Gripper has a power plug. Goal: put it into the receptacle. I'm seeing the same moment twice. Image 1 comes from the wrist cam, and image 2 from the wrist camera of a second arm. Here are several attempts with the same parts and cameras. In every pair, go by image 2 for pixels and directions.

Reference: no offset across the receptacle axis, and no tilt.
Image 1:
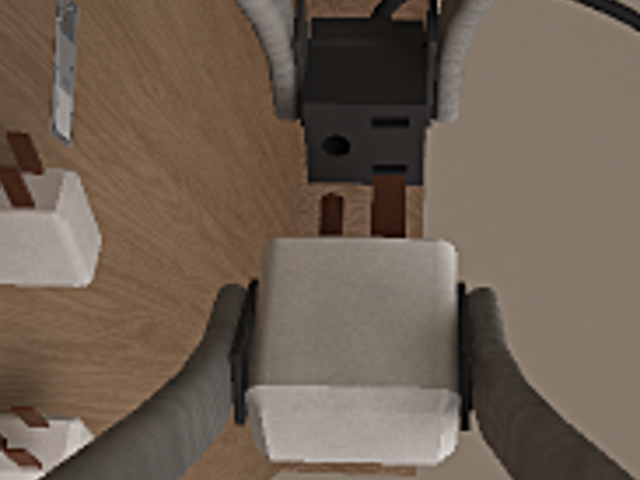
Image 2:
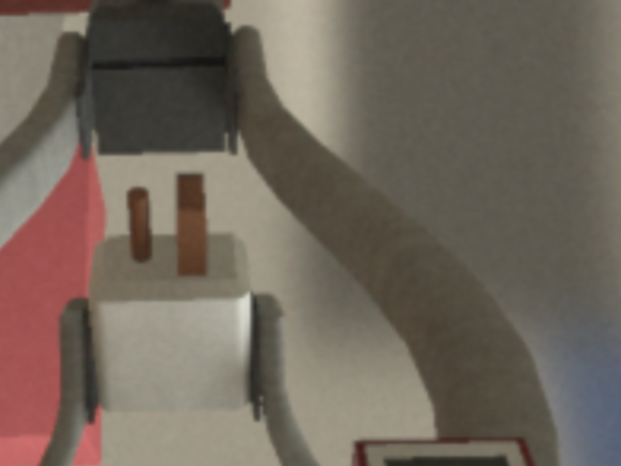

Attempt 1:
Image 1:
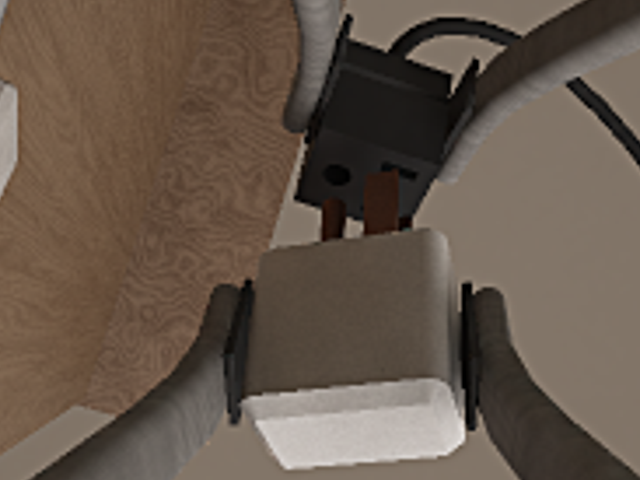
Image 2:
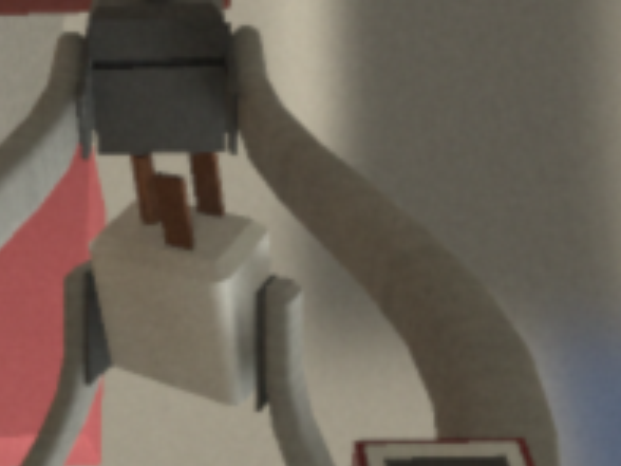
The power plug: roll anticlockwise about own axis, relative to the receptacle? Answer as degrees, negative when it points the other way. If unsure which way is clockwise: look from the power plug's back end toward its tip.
31.0

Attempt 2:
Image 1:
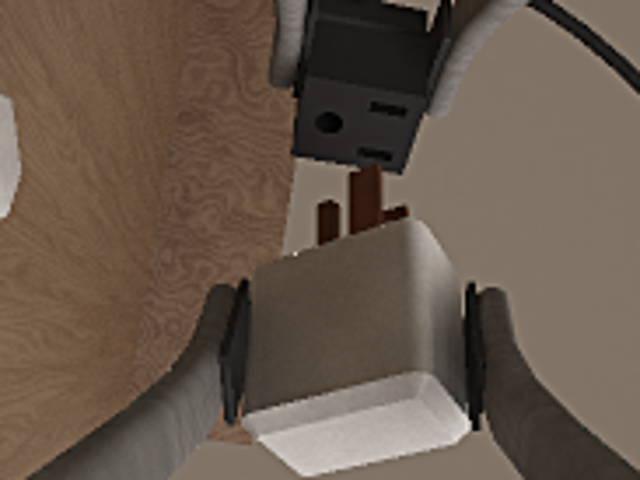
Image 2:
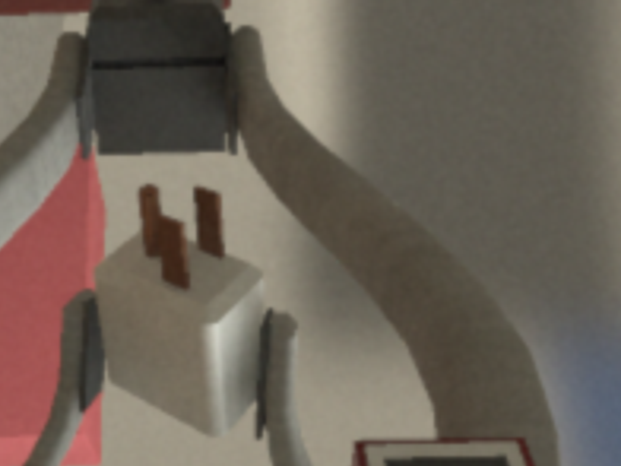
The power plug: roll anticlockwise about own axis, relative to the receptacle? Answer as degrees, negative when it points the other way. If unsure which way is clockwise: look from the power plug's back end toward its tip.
37.4
